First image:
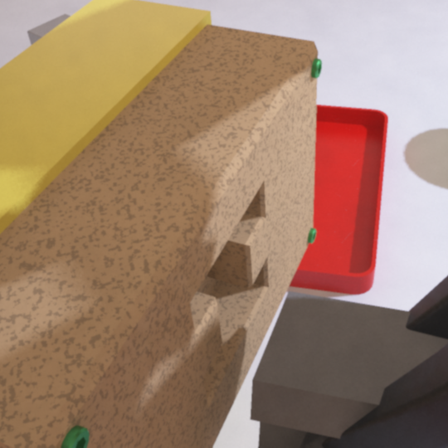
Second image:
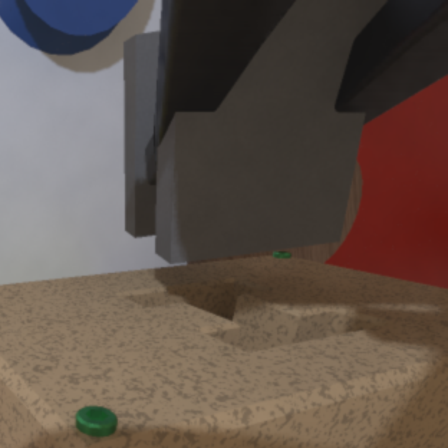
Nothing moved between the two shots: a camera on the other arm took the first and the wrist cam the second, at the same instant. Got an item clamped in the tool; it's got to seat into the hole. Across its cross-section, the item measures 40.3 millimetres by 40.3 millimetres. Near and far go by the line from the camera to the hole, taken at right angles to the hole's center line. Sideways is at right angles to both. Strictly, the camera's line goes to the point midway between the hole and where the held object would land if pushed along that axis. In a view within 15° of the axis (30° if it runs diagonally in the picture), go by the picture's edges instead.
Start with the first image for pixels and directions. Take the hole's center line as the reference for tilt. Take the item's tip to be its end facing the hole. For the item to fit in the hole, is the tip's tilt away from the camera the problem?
No

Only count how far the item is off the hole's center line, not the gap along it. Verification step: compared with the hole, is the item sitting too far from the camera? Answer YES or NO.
YES

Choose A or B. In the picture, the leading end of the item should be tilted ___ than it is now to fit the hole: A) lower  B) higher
B

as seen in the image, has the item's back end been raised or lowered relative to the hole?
it's been raised.

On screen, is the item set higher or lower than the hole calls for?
lower

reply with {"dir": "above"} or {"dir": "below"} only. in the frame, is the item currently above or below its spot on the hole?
{"dir": "below"}
